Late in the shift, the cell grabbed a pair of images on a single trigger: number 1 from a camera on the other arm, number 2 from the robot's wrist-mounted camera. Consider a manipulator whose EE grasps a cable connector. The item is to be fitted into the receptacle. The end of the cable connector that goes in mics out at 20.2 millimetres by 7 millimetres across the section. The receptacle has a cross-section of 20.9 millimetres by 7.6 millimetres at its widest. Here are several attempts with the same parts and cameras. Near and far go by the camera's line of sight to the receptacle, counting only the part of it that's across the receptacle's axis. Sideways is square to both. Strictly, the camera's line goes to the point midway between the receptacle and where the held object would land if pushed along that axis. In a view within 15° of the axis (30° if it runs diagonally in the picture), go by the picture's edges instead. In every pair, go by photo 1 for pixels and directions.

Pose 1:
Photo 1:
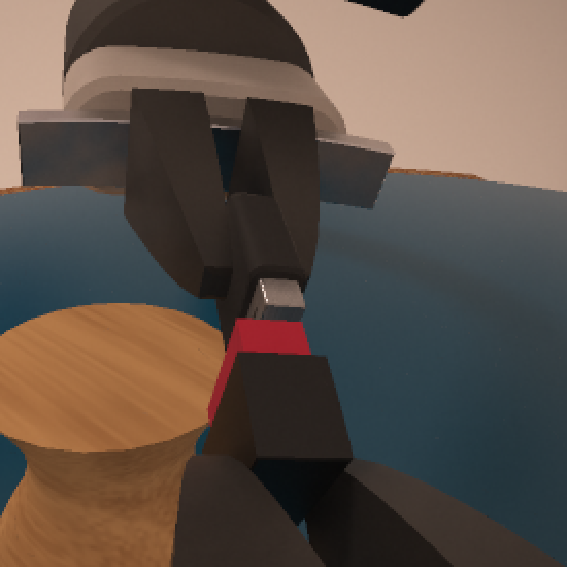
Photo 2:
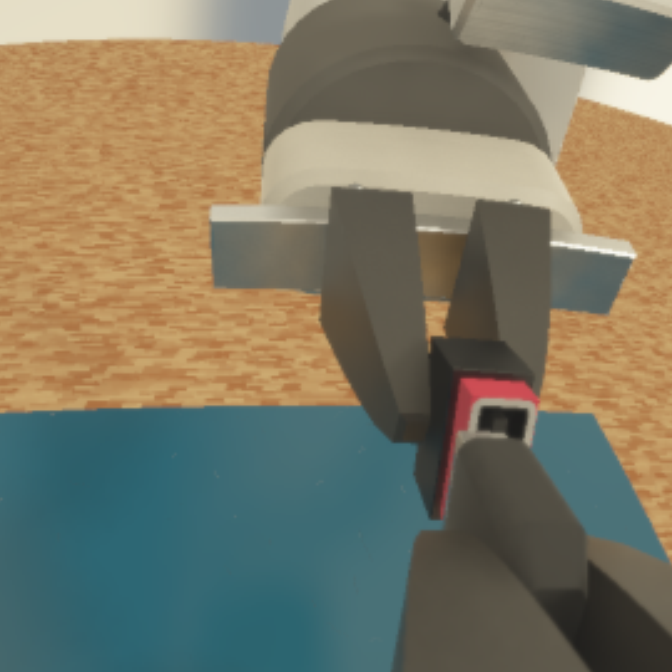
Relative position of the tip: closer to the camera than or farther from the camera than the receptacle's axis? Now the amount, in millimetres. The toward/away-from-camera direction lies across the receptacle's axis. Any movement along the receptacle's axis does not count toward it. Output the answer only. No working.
2.9 mm farther
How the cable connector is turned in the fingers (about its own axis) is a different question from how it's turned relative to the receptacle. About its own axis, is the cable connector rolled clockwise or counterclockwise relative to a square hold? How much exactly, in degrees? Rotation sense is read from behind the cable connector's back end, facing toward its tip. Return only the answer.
0°
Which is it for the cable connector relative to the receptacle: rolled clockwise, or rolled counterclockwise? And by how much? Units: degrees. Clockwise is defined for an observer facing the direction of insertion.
0°
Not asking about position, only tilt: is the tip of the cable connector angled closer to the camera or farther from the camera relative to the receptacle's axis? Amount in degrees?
0°
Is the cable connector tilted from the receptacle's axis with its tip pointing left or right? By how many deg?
0°
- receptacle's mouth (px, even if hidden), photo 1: (251, 368)

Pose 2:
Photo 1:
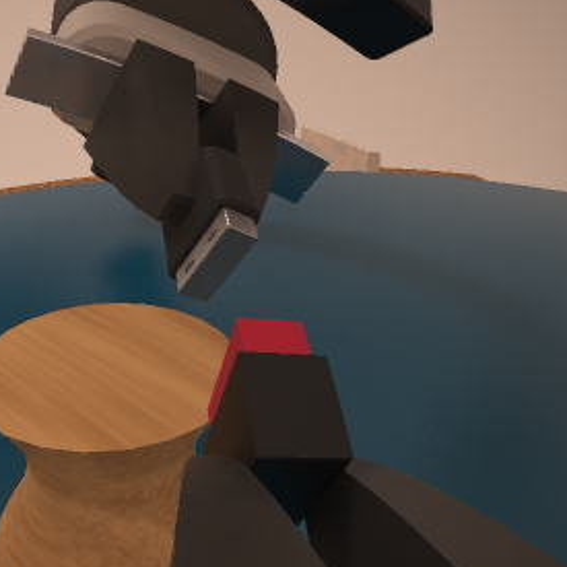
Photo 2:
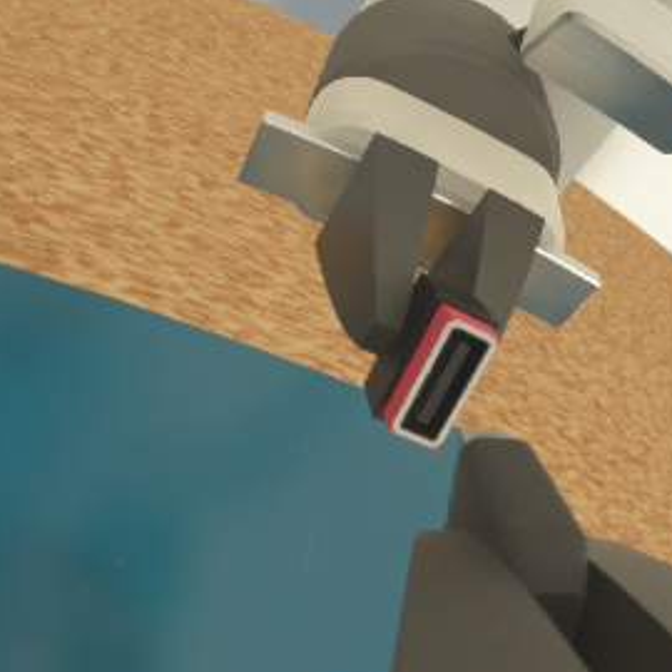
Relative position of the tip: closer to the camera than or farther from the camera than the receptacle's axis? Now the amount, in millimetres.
4.2 mm farther
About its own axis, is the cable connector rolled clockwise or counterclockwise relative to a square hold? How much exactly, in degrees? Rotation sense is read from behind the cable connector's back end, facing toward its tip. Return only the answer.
0°
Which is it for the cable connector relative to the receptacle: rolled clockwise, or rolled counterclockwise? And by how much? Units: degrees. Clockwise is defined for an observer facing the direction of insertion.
21° counterclockwise
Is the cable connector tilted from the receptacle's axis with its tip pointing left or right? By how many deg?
1° left
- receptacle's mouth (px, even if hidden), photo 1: (251, 368)

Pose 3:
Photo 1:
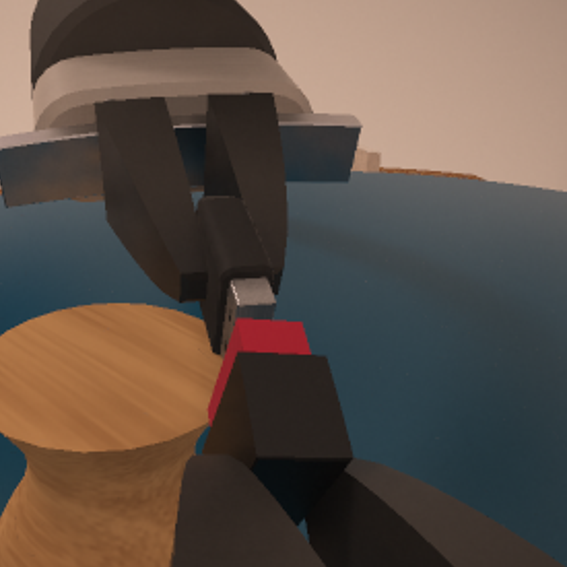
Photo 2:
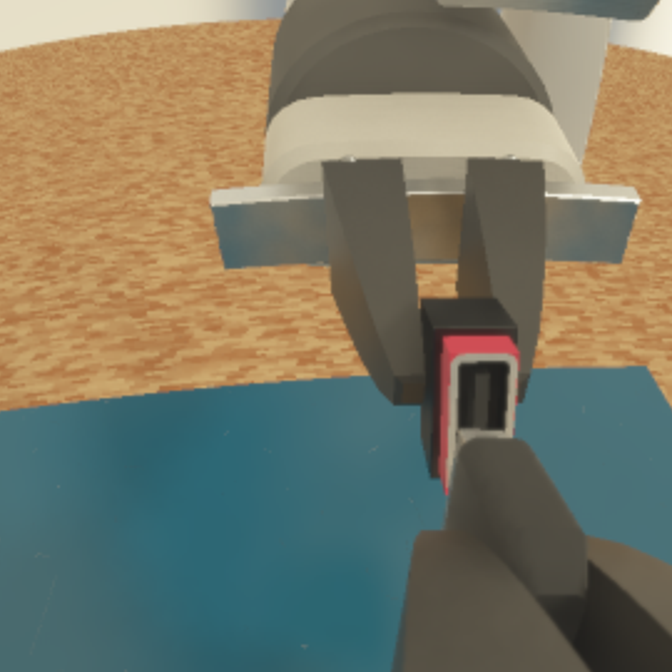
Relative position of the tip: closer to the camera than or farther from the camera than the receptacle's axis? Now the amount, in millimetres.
6.1 mm farther
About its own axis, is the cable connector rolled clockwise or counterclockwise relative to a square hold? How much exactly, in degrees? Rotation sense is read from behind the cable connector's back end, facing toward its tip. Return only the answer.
0°
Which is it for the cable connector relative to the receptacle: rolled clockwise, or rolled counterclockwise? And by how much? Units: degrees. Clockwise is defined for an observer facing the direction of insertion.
6° clockwise
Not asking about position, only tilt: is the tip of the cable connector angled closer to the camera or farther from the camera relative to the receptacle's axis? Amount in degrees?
2° farther
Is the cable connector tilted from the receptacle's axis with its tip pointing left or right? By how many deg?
4° right
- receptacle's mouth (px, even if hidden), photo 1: (251, 368)

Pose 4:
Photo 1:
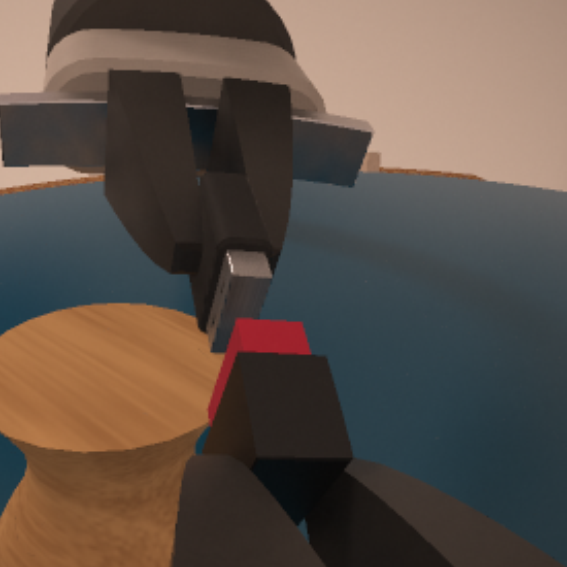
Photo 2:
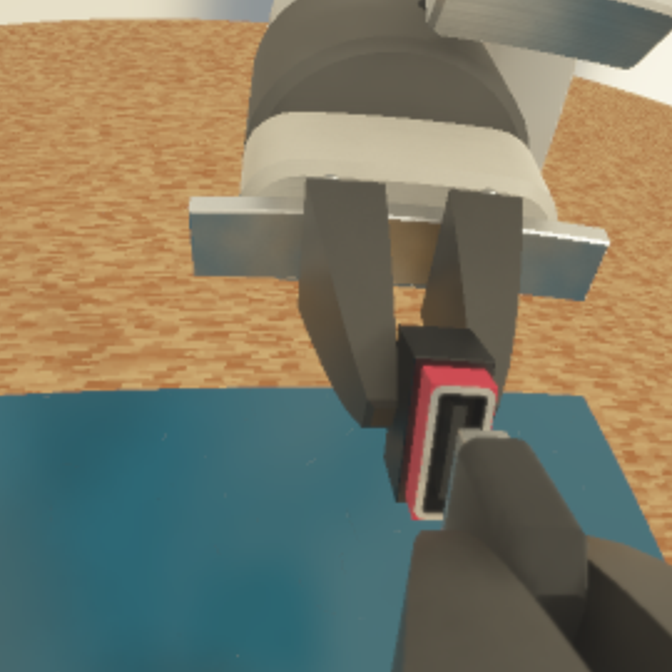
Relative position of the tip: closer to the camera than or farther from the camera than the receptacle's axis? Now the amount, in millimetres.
0.0 mm
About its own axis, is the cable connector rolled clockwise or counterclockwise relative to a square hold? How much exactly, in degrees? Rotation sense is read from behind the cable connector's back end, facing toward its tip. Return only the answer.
0°
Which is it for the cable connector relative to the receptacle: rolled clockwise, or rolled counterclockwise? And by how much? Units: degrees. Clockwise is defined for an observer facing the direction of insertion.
0°
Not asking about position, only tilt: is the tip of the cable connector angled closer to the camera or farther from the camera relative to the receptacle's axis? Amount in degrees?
0°
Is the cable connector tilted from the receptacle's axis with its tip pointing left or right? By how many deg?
0°
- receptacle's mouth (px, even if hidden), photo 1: (251, 368)

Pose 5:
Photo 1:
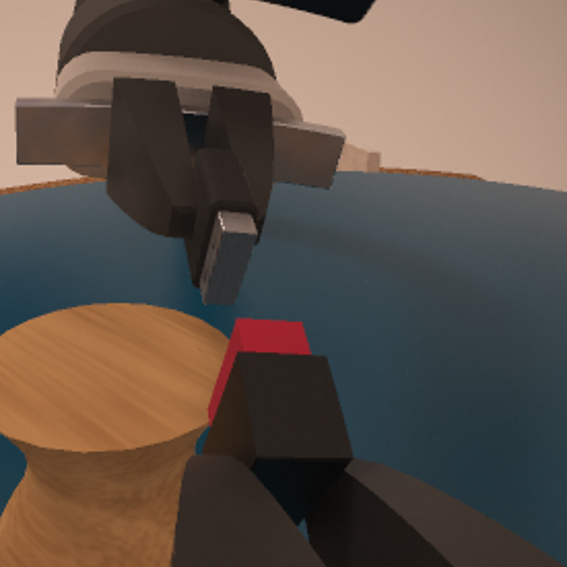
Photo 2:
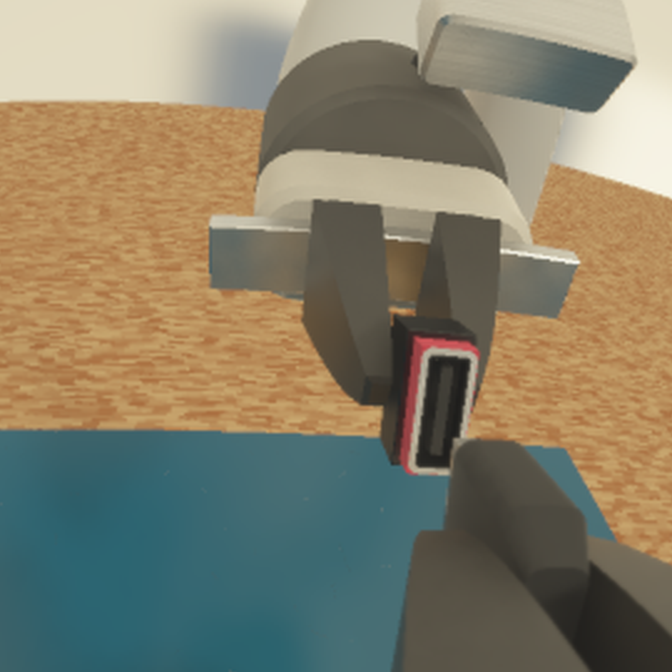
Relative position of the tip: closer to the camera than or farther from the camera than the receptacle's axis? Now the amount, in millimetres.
5.2 mm farther
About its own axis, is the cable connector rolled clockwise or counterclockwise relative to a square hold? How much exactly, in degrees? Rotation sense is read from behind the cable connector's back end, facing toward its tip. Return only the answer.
0°
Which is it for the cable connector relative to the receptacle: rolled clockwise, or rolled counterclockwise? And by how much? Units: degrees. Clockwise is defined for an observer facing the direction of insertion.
2° counterclockwise
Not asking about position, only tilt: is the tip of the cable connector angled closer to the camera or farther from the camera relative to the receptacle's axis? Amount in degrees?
0°
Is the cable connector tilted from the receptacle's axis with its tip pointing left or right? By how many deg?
0°
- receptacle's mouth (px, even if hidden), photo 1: (251, 368)
